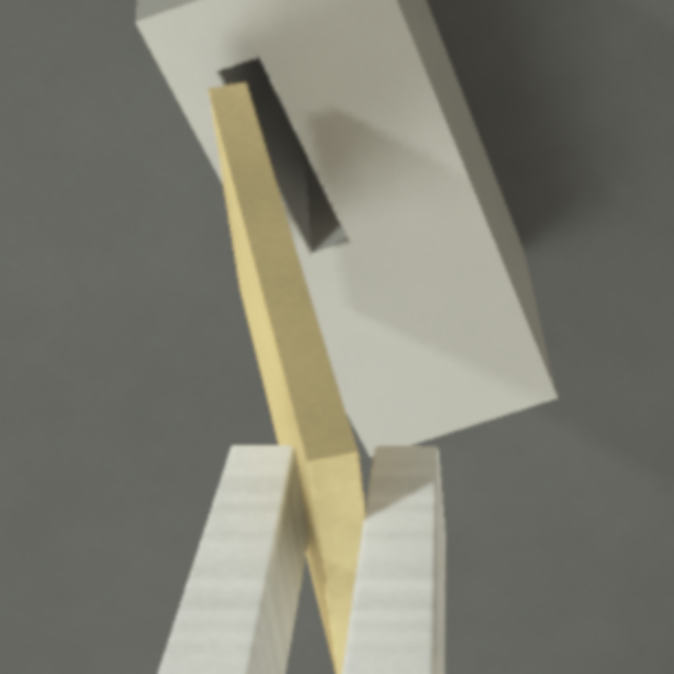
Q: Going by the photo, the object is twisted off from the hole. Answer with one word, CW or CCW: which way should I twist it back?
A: CCW
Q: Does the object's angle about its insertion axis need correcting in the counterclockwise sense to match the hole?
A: Yes.
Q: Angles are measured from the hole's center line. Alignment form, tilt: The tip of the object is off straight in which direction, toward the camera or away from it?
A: The tip is off straight by 4° away from the camera.
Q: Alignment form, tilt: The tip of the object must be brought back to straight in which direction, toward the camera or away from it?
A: The tip must be brought back 4° toward the camera.
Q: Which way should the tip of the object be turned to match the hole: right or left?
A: Right
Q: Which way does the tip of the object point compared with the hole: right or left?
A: Left
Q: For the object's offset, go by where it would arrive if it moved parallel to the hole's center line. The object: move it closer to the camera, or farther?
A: Farther
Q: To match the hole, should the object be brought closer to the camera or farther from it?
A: Farther
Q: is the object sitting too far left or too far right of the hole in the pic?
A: too far left
